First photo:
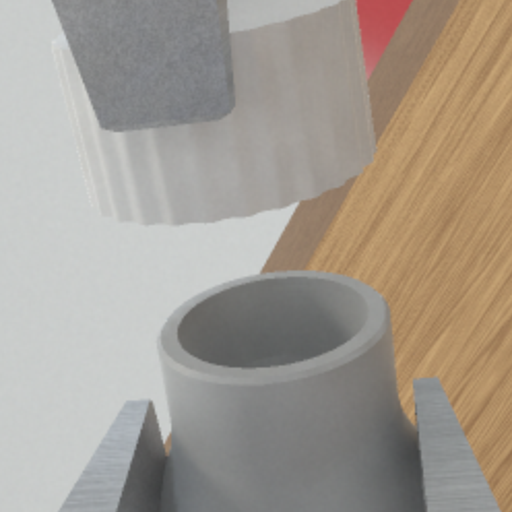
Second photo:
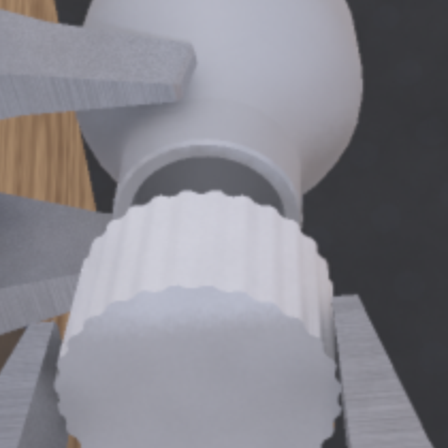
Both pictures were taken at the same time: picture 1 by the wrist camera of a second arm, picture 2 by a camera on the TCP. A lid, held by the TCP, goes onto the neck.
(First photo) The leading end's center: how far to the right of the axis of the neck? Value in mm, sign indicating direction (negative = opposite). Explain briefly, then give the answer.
Leading end at [234, 169], neck at [273, 318]
Gap along the axis ≈ 22.4 mm
Pushed straight on, it lands at [255, 315]
Its miss has a component of 17.5 px to the left
Scale that way ≈ 6.97 px/mm
Offset = 17.5 / 6.97 = 2.5 mm
Answer: -2.5
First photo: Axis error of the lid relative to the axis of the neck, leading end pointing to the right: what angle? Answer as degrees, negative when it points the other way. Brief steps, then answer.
Leading end at [234, 169]
10 mm back along its center line: [220, 99]
If it were straight, that would be at [223, 98]
The difference has a component of 3.4 px to the left
At about 7.52 px/mm, that's 3.4 / 7.52 = 0.5 mm
Its tail end leans asin(0.5 / 10) = 3° that way, so its leading end points to the right
Answer: +3
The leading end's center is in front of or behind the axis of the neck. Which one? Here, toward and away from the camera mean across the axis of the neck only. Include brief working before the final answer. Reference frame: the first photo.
The first photo: leading end at [234, 169], neck at [273, 318]
The second photo: leading end at [205, 295], neck at [207, 220]
Let g be the gap along the axis, d the offset away from the first photo's camera, and s the offset to the right in the first photo
s ≈ -2.5 mm
In the first photo it looks 20.8 mm out along the axis: 0.89 g + 0.45 d = 20.8
In the second photo it looks 0.6 mm across the axis (right is positive): 0.93 d + 0.37 s = 0.6
Solving: g = 22.5 mm, d = 1.6 mm
Answer: Behind
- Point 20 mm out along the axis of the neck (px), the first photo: [255, 187]
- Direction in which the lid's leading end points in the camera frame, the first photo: [0.15, 0.93, 0.32]
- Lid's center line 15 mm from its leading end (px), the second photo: [200, 364]
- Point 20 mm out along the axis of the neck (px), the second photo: [202, 298]
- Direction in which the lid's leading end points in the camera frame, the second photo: [0.03, -0.48, 0.88]
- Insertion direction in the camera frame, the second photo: [0.03, -0.52, 0.85]
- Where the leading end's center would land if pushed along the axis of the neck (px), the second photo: [211, 207]
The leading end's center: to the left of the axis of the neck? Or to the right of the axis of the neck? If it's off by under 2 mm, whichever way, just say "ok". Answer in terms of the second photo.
ok
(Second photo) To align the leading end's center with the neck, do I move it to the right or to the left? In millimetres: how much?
0.6 mm left
